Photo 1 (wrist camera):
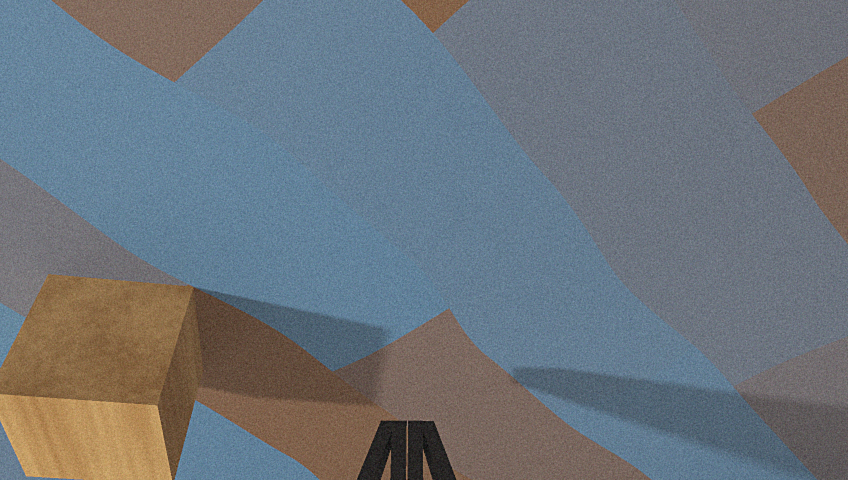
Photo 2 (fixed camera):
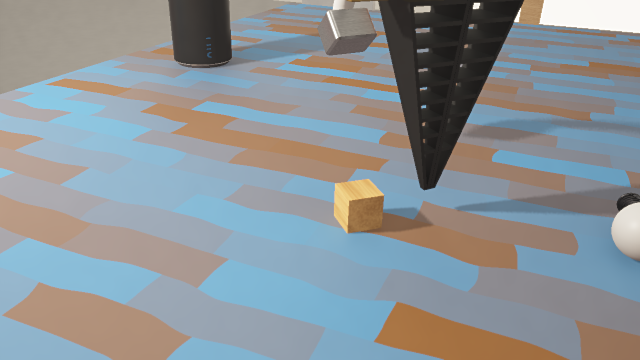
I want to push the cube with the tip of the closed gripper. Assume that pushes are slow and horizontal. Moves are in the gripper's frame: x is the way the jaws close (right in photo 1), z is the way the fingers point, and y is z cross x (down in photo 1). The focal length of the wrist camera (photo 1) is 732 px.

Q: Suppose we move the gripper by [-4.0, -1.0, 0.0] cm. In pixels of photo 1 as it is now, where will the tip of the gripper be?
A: [120, 388]

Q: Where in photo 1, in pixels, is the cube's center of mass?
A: [111, 380]

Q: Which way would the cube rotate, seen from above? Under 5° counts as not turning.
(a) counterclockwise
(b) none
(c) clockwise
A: a
